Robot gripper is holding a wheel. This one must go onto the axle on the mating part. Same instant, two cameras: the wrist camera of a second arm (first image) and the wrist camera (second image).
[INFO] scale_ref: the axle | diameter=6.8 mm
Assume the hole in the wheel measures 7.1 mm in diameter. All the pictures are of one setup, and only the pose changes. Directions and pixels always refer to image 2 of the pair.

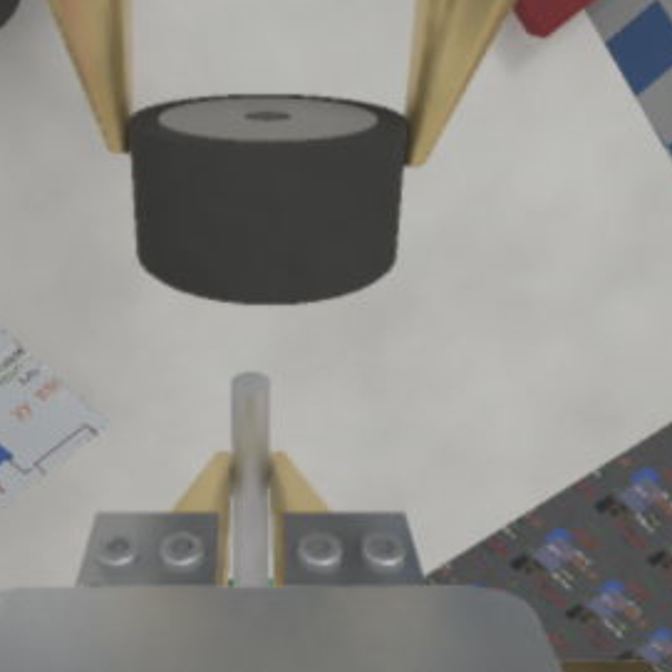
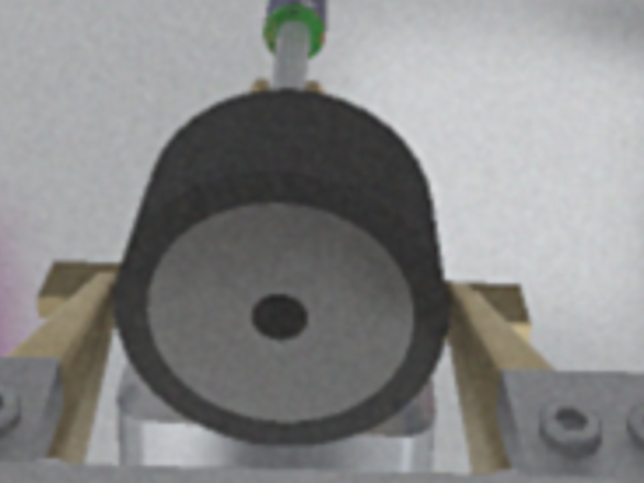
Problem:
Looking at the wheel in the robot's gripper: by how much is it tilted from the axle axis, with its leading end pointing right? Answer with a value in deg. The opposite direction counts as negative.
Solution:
0
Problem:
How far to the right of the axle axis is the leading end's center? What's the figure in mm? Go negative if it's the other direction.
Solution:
2.2
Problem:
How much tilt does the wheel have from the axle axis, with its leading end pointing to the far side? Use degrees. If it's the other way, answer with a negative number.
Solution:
0

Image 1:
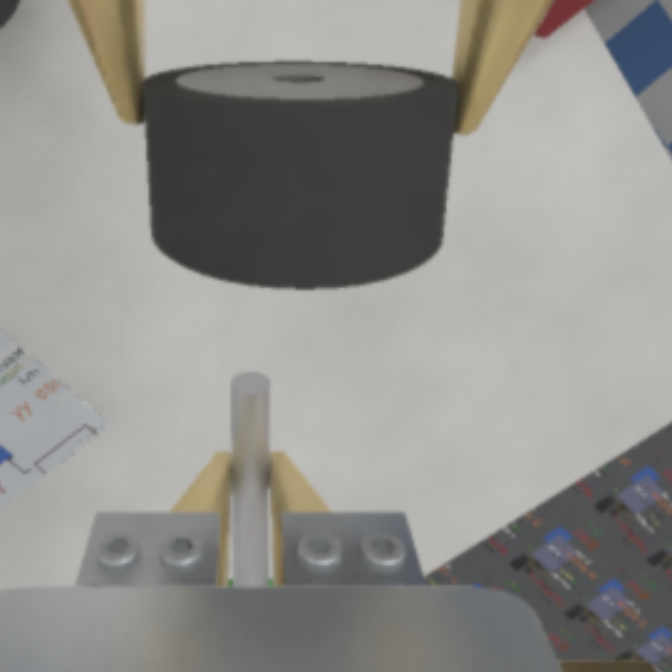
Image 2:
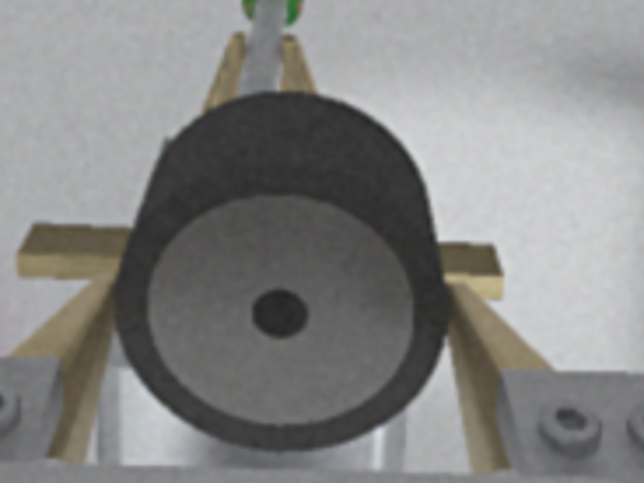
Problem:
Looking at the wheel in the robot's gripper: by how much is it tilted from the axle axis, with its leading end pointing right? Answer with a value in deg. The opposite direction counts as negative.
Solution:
0
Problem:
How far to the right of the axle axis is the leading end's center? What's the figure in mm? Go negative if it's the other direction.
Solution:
6.9
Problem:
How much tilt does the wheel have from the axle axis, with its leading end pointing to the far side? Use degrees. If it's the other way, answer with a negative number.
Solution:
0

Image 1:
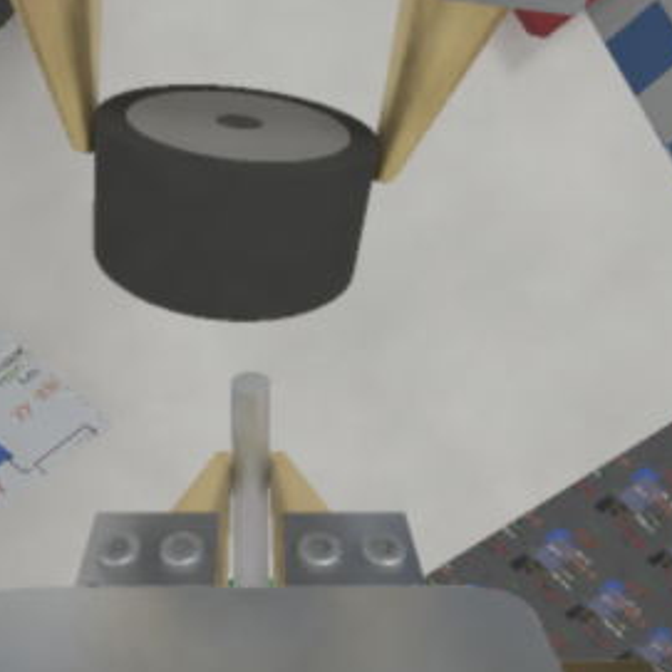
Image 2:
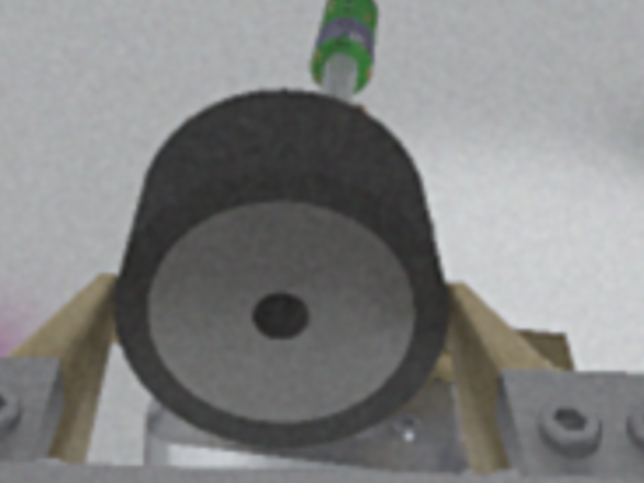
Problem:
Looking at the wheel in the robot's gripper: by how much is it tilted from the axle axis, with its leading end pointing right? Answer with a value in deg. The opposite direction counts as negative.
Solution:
-7
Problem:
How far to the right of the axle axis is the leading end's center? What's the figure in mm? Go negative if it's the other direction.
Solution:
-4.4
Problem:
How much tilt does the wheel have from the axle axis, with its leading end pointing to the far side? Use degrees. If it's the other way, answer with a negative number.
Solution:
-4

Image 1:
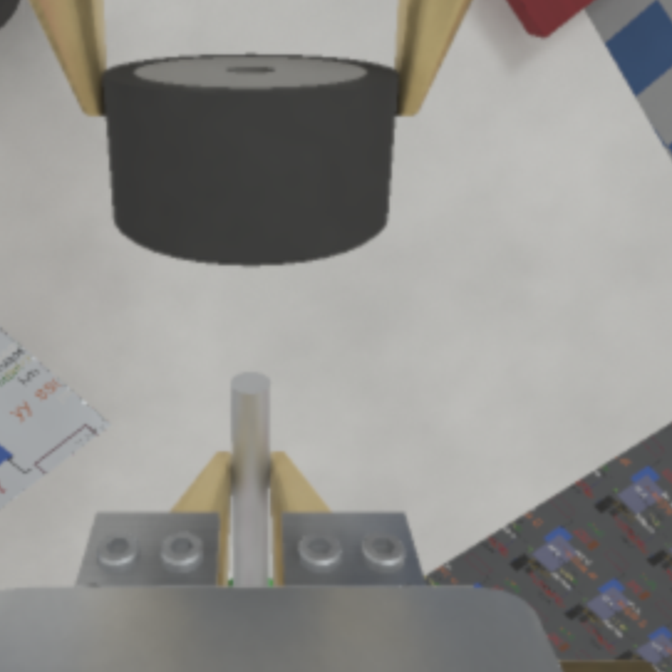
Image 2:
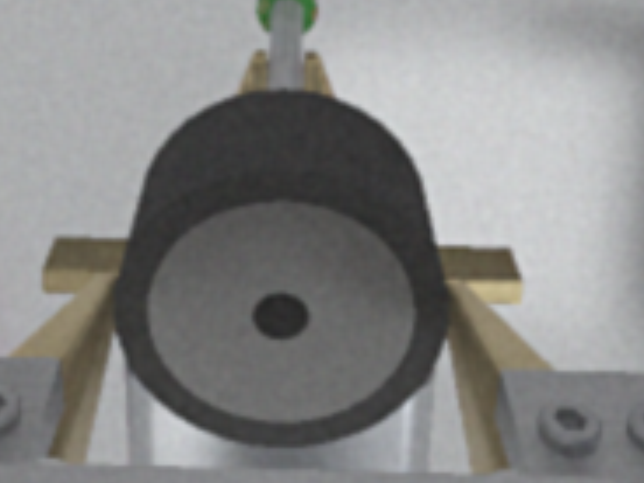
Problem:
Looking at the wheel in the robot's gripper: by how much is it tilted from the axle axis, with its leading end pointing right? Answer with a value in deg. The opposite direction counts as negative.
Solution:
0
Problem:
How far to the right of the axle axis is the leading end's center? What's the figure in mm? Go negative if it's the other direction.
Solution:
0.0
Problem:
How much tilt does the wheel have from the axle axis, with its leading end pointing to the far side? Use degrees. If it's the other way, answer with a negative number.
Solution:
0
